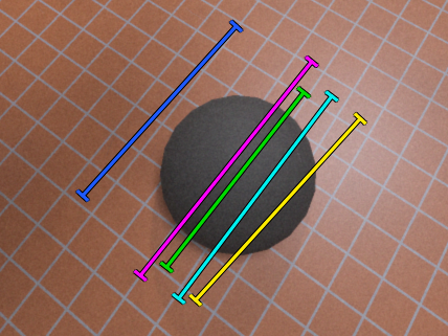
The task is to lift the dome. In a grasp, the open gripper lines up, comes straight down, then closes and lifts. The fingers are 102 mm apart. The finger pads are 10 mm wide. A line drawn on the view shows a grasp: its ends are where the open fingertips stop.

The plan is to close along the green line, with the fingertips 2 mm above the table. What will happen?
It's held firmly, and lifts cleanly.
